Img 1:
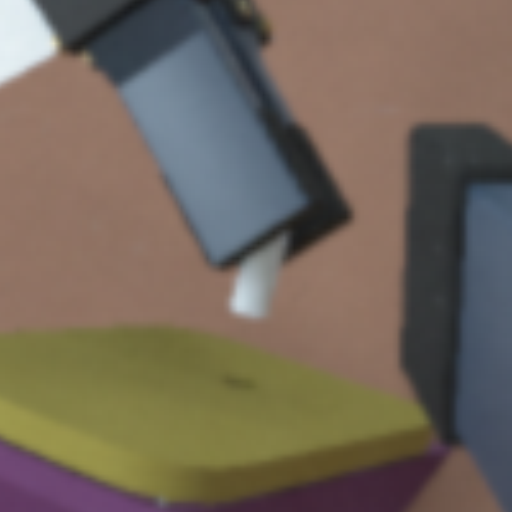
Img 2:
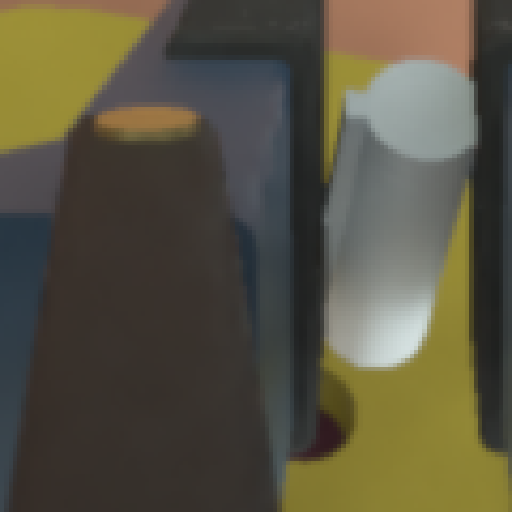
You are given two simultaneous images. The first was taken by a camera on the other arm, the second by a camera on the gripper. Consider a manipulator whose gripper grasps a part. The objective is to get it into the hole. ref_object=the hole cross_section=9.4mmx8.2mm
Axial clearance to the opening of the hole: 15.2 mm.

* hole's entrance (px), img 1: [240, 383]
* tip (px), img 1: [249, 312]
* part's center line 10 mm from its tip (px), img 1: [261, 264]
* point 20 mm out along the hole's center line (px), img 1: [263, 289]
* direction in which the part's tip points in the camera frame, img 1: [-0.23, 0.97, 0.09]
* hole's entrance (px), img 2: [302, 412]
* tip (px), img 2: [373, 320]
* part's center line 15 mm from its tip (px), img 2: [400, 208]
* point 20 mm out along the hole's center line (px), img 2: [331, 278]
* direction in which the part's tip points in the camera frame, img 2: [-0.13, 0.59, 0.80]
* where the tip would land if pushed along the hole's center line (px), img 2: [348, 418]
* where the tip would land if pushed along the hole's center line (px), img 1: [231, 384]
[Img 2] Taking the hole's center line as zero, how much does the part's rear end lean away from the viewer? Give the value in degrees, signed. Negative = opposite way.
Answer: 0
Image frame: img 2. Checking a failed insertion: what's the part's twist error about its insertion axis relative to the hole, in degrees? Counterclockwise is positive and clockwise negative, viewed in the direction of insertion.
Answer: 7°
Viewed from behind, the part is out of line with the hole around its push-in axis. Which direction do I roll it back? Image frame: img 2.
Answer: Clockwise
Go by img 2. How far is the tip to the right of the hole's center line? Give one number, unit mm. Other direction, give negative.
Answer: 3
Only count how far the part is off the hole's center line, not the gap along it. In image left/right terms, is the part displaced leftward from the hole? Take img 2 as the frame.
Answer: No
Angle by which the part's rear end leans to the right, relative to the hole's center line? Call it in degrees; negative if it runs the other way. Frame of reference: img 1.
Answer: 0
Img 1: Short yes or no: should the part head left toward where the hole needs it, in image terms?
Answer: No
